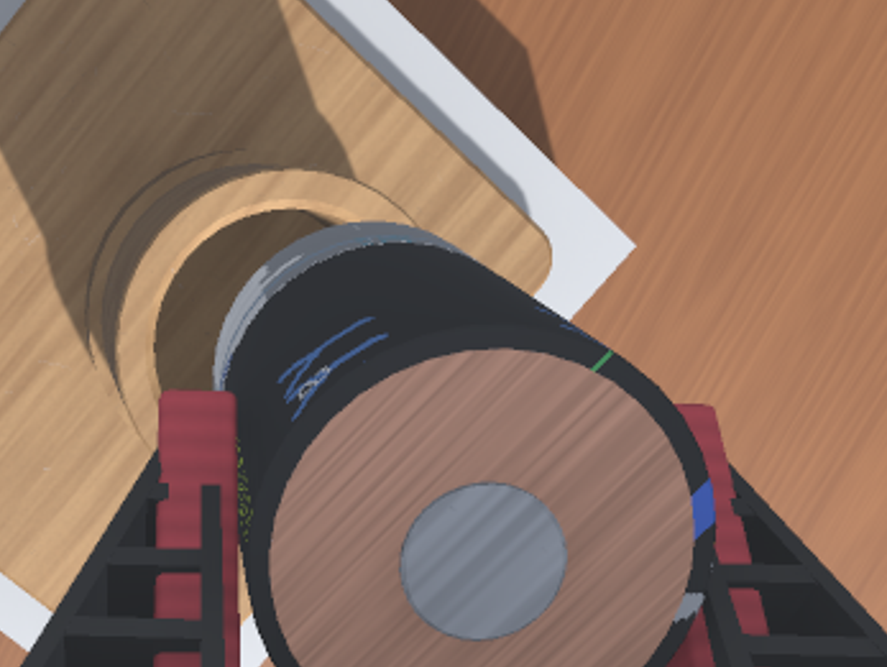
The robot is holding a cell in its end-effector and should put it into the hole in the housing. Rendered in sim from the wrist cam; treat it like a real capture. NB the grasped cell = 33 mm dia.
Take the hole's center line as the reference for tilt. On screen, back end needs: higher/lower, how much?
Higher, 4°
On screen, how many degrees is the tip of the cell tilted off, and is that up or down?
4°, up
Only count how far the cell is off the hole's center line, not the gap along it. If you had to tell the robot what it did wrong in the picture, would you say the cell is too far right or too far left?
I'd say it's too far right.
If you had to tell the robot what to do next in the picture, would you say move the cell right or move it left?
I'd say move it left.
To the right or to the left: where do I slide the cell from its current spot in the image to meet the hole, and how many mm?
To the left, 3 mm
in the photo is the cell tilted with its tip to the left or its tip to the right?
right
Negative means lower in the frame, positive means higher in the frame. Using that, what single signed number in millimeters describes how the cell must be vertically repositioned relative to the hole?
-1 mm
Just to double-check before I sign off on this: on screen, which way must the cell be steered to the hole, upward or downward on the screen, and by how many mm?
Downward, 1 mm
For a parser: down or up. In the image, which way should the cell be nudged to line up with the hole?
down
